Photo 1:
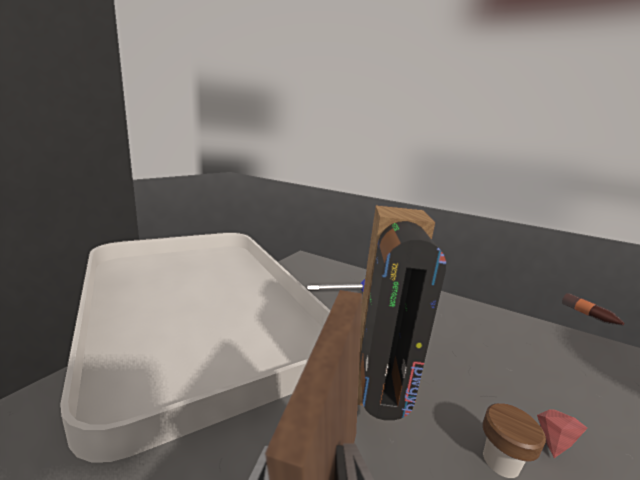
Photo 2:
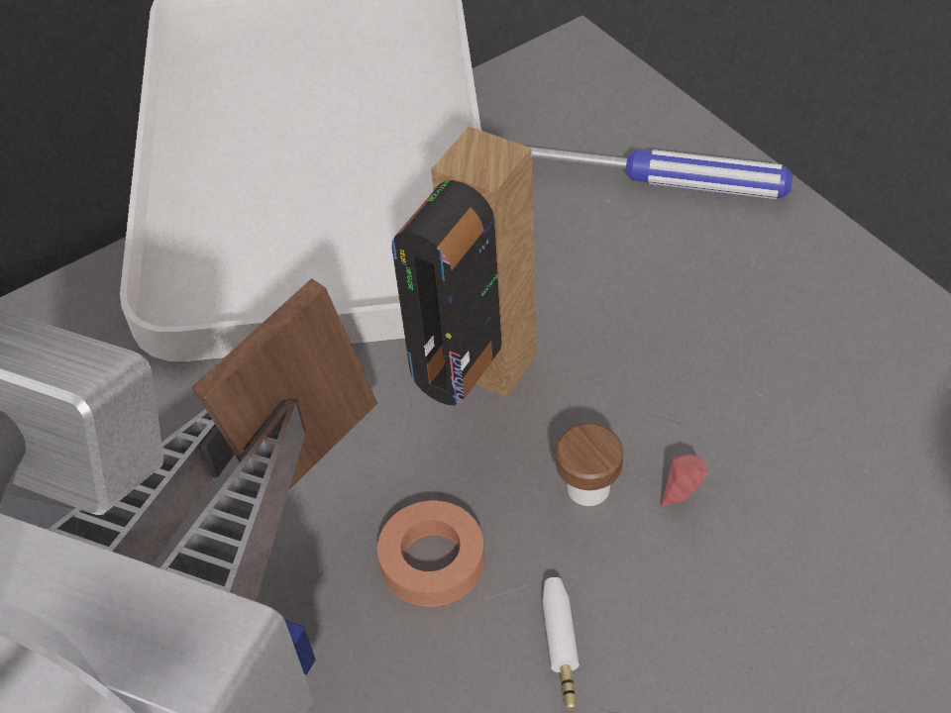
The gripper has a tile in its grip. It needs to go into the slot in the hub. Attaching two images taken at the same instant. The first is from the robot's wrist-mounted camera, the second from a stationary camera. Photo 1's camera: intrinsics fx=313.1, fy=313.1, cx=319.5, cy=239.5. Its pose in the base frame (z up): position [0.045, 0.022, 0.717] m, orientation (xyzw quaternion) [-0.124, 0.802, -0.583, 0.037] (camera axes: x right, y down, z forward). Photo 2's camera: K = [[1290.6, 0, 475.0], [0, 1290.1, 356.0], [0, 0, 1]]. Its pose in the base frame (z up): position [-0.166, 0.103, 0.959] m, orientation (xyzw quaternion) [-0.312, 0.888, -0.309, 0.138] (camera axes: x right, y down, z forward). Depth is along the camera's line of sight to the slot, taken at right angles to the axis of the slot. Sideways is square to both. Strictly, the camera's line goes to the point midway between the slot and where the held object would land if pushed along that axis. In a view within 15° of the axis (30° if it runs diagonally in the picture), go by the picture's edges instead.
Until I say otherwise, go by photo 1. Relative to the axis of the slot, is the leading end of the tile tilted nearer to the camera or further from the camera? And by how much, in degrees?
4 degrees nearer

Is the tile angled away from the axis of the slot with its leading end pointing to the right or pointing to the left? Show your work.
Leading end at (349, 369)
30 mm back along its center line: (322, 459)
If it were straight, that would be at (349, 455)
The difference has a component of 27.9 px to the left
At about 3.96 px/mm, that's 27.9 / 3.96 = 7.0 mm
Its back end leans asin(7.0 / 30) = 13° that way, so its leading end points to the right
Final answer: right

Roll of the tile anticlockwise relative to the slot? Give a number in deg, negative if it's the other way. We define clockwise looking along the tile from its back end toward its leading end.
5

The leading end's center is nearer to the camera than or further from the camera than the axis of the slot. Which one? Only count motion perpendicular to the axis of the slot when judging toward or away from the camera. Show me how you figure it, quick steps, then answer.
Photo 1: leading end at (349, 369), slot at (401, 342)
Photo 2: leading end at (346, 344), slot at (431, 328)
Let g be the gap along the axis, d the offset away from photo 1's camera, and s the offset to the right in photo 1
s ≈ -19.9 mm
In photo 1 it looks 5.2 mm out along the axis: 0.6 g + 0.79 d + 0.1 s = 5.2
In photo 2 it looks 21.0 mm out along the axis: 0.85 g + 0.39 d - 0.35 s = 21.0
Solving: g = 18.9 mm, d = -5.3 mm
Final answer: nearer

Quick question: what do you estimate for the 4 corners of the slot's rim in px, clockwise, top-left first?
(406, 267), (426, 270), (397, 406), (380, 404)

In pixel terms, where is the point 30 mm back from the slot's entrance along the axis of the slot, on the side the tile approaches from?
(417, 405)

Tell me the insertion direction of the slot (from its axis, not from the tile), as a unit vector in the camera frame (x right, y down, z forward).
[0.09, -0.31, 0.95]

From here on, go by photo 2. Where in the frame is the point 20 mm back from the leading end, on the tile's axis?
(302, 385)

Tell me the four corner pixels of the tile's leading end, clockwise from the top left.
(311, 278), (326, 287), (377, 403), (364, 394)

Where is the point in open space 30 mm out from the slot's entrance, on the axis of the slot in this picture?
(380, 392)

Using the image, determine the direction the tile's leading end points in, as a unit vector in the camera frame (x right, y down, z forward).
[0.67, -0.66, 0.34]

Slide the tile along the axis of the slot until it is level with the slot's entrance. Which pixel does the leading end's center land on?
(378, 305)

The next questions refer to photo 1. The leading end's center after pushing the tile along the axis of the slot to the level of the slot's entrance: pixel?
(349, 335)
